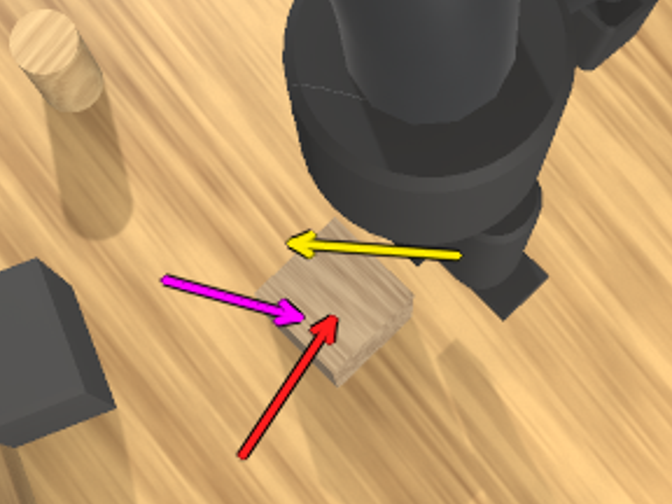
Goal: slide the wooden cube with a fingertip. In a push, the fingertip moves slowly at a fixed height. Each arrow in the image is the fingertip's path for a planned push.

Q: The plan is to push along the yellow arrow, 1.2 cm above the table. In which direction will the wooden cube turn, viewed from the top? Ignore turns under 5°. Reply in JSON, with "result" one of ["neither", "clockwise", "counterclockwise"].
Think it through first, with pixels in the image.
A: The push goes from (457, 255) to (292, 243).
In the image, it goes mostly left.
The center of mass is at (336, 305). Projected to the push's height, it's at (337, 310).
The push's line passes above the center of mass.
Pushing left, above the center of mass, turns it counterclockwise.
Answer: {"result": "counterclockwise"}
